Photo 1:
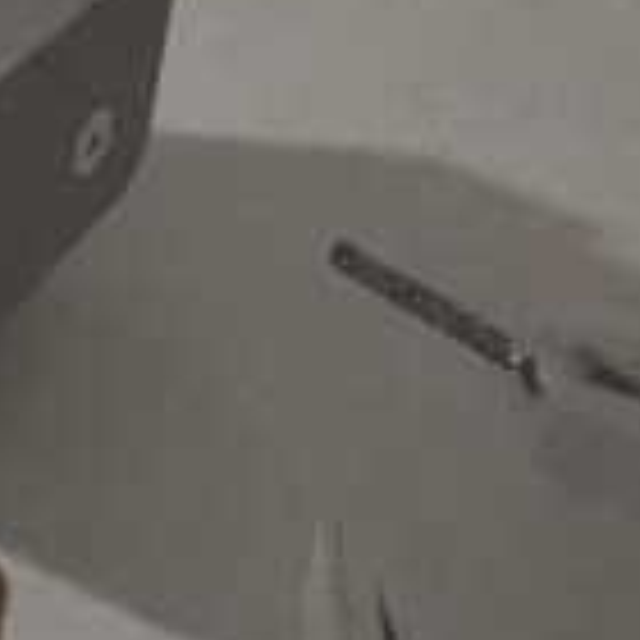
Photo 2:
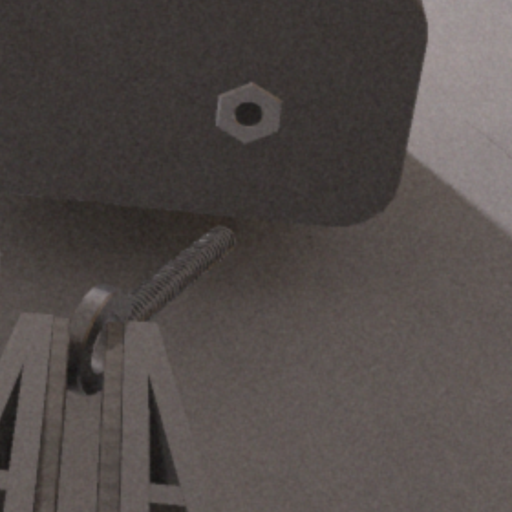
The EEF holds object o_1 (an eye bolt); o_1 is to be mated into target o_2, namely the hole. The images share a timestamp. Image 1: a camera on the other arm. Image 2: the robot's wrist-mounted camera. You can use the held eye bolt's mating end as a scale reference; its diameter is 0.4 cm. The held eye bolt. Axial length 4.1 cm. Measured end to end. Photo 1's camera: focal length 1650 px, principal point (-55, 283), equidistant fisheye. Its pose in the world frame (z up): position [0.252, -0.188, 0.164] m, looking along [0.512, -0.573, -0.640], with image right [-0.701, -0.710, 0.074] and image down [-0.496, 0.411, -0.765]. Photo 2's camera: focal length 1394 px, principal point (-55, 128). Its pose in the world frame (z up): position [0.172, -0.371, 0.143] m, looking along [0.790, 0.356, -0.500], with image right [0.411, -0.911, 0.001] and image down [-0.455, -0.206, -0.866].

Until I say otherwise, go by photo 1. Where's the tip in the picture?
(338, 252)
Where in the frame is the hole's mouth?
(94, 144)
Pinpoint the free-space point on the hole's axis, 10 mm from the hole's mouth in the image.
(159, 171)
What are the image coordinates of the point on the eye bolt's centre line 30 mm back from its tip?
(519, 359)
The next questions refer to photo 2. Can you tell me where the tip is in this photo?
(222, 239)
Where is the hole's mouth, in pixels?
(248, 115)
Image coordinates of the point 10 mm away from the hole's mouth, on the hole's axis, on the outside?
(248, 147)
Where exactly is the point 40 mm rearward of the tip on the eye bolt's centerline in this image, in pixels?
(74, 359)
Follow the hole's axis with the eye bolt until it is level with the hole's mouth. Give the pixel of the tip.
(227, 104)
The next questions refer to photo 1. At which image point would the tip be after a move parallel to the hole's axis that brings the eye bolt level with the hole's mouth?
(84, 146)
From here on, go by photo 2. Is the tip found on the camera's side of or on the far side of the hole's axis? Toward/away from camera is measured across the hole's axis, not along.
camera's side
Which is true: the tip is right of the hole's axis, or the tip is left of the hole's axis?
left
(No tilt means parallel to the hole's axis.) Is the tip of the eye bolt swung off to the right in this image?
Yes.
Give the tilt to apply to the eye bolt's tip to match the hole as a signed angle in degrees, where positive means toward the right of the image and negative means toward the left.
-22°
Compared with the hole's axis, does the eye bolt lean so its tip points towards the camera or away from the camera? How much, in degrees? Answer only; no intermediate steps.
away, 12 degrees
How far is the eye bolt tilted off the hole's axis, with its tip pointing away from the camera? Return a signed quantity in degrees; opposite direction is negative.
12
